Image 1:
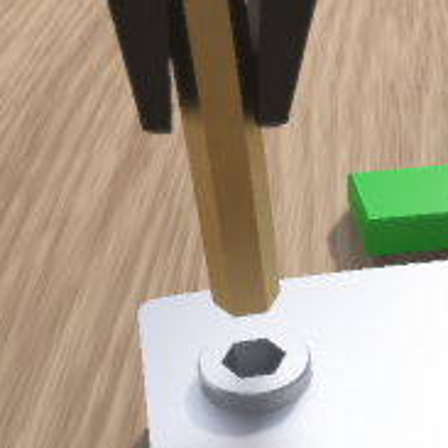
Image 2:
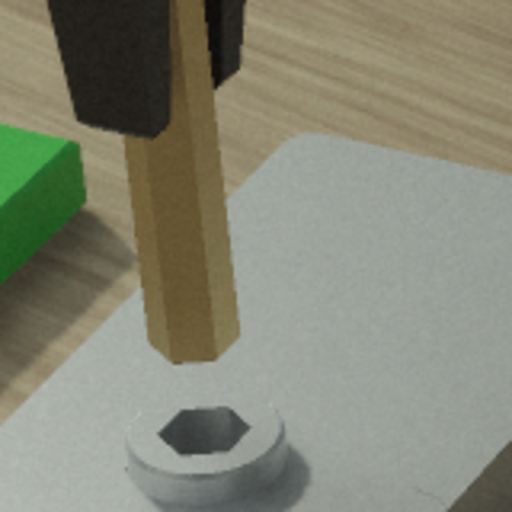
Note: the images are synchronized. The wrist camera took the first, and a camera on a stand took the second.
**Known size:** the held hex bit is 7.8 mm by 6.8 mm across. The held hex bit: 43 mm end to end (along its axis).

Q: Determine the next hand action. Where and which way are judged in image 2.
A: It's lined up and straight, so push it straight in.
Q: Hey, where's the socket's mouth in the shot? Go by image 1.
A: (253, 357)
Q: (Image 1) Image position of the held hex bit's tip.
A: (247, 300)
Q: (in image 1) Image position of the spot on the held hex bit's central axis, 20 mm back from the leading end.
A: (226, 151)
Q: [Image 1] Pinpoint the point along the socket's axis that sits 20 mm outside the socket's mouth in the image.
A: (236, 220)
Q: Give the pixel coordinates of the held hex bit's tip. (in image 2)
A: (195, 343)
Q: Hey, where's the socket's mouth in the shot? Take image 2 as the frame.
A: (204, 431)
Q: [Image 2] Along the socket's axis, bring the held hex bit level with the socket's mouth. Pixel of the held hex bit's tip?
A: (204, 430)
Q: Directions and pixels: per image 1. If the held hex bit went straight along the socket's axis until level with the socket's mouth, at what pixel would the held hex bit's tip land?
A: (254, 357)
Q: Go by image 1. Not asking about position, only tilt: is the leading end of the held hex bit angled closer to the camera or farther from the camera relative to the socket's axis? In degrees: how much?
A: 0°
